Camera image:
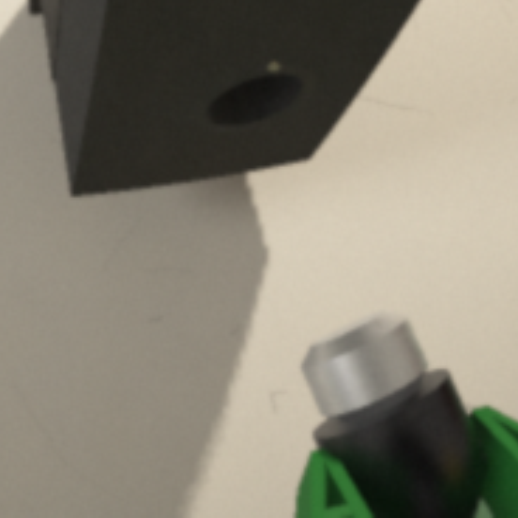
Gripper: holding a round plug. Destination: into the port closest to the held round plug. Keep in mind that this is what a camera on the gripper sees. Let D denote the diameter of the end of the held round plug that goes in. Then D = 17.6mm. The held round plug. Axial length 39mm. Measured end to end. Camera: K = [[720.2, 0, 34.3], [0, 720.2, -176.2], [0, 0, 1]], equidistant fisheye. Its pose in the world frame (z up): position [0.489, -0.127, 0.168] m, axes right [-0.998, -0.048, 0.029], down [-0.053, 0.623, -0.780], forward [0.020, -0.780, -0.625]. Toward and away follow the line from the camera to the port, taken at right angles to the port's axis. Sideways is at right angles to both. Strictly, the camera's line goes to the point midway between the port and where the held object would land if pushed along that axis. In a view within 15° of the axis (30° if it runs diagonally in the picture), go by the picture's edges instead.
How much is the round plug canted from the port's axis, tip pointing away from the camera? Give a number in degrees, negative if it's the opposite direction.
-11

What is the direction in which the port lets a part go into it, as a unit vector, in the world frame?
[0.15, -0.99, 0.00]

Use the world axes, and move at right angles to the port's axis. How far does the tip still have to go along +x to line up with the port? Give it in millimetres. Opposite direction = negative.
2.0

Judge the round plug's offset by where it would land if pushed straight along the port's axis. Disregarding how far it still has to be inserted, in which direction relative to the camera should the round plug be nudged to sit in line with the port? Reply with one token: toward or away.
away

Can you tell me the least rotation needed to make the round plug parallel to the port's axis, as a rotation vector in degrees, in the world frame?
[7, 1, -11]

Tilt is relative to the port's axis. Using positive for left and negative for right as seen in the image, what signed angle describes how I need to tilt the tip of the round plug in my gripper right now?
-7°

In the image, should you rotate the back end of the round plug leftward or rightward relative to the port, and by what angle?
Leftward, 7°
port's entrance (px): (255, 101)
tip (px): (347, 328)
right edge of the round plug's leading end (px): (384, 309)
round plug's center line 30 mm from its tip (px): (415, 486)
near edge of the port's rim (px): (247, 80)
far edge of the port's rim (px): (261, 119)
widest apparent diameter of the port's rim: 101 px
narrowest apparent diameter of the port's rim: 41 px
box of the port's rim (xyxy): [206, 73, 302, 125]
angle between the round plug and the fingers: 50 degrees
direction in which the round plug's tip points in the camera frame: [-0.29, -0.70, 0.66]
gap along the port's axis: 45.4 mm
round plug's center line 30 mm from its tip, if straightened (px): (394, 503)
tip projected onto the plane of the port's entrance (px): (271, 87)
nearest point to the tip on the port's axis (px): (325, 337)
